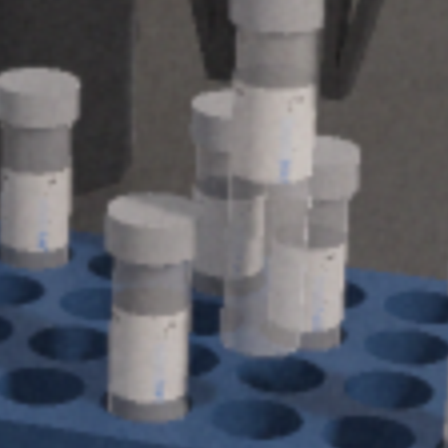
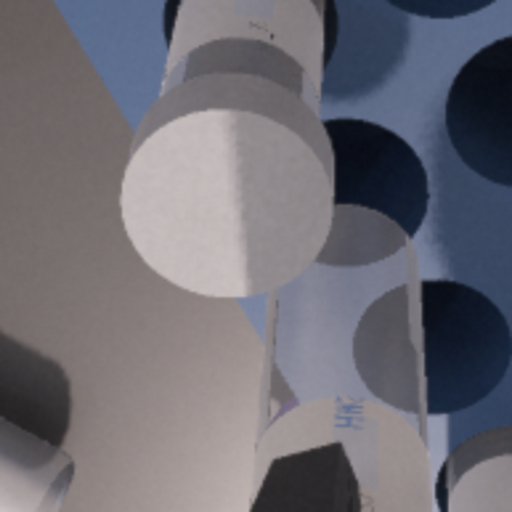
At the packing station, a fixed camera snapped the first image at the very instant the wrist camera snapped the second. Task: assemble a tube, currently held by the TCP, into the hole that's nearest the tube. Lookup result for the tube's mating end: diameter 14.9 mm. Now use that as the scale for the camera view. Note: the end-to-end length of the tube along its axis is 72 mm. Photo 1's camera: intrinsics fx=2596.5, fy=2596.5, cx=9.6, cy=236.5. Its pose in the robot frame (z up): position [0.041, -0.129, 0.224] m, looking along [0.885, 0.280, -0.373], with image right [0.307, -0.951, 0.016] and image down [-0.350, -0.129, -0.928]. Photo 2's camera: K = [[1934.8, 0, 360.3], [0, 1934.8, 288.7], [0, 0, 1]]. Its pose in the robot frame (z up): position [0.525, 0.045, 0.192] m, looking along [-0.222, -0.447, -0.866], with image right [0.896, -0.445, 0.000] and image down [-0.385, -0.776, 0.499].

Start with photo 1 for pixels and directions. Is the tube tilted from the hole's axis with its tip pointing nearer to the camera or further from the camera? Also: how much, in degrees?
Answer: 0°
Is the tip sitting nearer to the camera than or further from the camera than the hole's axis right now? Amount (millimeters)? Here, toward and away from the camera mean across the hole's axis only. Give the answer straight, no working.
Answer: 0 mm
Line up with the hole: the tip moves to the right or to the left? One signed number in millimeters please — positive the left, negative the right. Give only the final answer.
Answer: 0
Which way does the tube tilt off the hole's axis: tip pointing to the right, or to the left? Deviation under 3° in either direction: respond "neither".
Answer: neither
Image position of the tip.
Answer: (260, 344)
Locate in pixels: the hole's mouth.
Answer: (256, 418)
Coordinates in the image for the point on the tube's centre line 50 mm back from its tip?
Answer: (274, 93)
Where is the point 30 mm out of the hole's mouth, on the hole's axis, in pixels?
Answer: (264, 274)
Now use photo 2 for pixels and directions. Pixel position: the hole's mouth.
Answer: (345, 194)
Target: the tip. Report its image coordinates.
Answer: (344, 265)
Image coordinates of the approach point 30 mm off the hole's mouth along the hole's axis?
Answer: (343, 340)
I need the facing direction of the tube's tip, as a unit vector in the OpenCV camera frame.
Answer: [0.00, -0.50, 0.87]
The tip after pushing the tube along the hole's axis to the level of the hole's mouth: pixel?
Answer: (345, 194)
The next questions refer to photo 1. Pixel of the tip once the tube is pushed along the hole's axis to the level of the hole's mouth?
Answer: (256, 418)
